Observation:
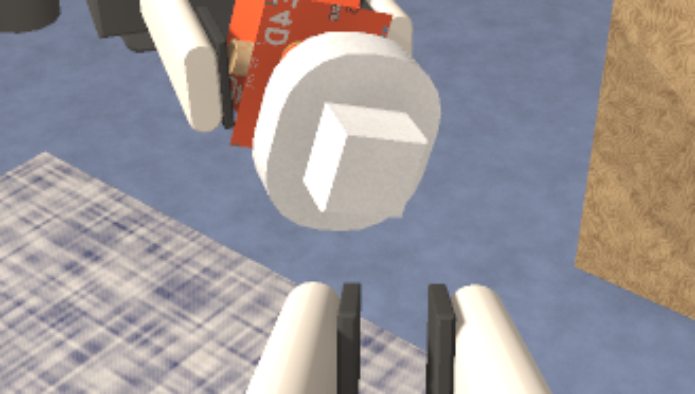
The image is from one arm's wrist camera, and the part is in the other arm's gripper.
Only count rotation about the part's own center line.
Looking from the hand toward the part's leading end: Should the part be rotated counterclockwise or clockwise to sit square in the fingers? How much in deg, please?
clockwise, 18°
